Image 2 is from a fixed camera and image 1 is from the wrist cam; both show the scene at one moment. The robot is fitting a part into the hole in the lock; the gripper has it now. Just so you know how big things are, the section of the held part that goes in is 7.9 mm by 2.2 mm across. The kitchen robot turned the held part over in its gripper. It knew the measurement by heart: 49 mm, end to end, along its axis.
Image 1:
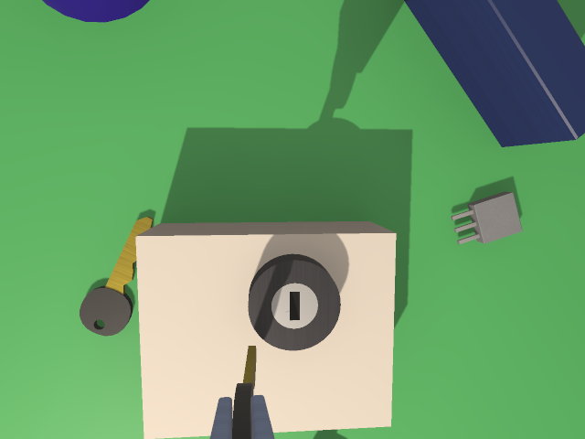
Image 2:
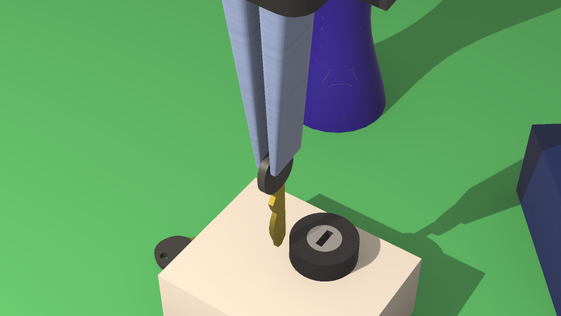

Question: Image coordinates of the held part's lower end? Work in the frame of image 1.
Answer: (252, 354)
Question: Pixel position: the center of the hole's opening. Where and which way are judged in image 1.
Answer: (294, 306)
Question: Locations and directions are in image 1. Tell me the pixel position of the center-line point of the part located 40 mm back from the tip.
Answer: (243, 432)
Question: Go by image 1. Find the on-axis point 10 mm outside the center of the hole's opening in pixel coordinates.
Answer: (297, 316)
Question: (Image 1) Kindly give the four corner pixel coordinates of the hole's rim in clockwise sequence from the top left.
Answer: (289, 291), (299, 291), (299, 320), (289, 320)
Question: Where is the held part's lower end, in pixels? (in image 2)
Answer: (277, 244)
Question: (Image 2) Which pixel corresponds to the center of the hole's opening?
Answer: (324, 238)
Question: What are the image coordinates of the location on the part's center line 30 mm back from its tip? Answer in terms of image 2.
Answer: (276, 188)
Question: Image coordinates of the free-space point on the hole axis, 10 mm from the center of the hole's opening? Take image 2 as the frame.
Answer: (325, 221)
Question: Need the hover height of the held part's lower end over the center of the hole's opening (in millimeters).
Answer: 2 mm
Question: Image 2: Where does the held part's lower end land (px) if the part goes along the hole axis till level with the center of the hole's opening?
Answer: (277, 246)
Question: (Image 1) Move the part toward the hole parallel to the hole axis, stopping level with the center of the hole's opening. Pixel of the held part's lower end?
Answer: (252, 352)
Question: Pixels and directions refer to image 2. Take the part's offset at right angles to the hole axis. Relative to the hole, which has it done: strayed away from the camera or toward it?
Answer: toward
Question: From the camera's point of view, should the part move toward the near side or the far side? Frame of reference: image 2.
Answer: Toward the far side.
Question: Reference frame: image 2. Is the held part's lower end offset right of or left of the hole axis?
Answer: Left
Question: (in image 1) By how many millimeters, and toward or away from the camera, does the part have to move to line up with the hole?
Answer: 13 mm toward the camera.
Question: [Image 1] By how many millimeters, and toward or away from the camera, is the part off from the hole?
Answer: 13 mm away from the camera.
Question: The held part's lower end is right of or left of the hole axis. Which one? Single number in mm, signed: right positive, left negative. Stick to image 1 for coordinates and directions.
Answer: -14
